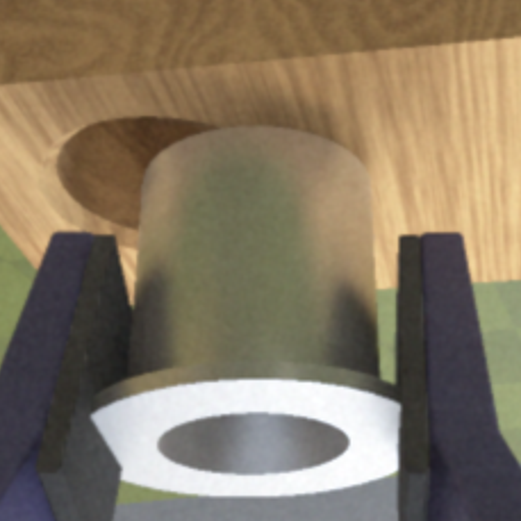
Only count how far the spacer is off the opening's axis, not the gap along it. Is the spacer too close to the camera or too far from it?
Too close

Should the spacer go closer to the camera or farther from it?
Farther

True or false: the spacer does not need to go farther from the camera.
False

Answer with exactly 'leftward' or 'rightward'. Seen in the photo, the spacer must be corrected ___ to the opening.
leftward

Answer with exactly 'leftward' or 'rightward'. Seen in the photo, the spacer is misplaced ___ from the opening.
rightward

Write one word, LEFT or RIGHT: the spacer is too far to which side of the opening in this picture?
RIGHT

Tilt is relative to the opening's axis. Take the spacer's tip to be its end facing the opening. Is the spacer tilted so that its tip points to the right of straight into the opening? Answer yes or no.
no

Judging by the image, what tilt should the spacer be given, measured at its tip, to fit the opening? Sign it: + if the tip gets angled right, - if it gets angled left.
3°
